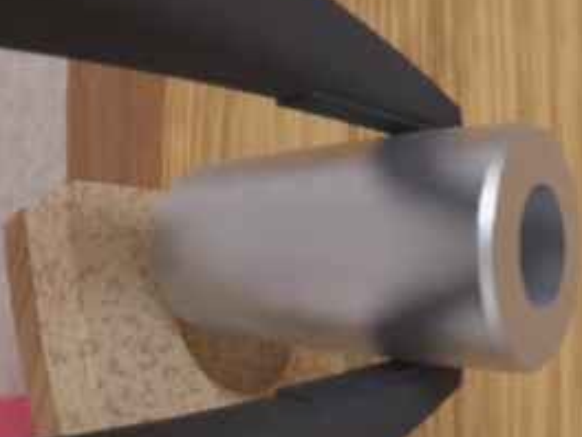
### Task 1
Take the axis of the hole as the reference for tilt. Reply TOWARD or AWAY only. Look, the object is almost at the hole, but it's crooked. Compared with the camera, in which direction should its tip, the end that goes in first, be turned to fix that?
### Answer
TOWARD
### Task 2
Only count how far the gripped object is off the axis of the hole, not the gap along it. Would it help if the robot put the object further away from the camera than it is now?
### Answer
Yes
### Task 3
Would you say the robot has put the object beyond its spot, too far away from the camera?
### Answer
No
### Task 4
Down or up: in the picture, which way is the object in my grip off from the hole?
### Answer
up
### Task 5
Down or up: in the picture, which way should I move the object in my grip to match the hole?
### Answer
down
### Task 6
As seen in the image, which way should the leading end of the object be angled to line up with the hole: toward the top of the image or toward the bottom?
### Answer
bottom
